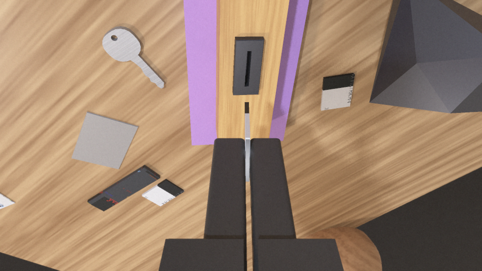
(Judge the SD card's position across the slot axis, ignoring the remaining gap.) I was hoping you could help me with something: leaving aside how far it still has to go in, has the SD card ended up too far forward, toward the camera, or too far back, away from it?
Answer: back
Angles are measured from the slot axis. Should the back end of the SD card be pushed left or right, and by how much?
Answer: Right, 5°
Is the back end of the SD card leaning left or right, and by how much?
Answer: Left, 5°
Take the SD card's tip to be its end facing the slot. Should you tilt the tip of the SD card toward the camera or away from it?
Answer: toward
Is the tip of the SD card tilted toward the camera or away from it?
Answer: away
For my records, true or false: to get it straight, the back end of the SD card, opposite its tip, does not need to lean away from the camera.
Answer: False
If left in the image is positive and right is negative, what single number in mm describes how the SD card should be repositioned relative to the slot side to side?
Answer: -7.3 mm
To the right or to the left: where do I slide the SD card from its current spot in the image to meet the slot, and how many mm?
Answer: To the right, 7.3 mm
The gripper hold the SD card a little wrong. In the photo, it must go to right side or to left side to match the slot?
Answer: Right side
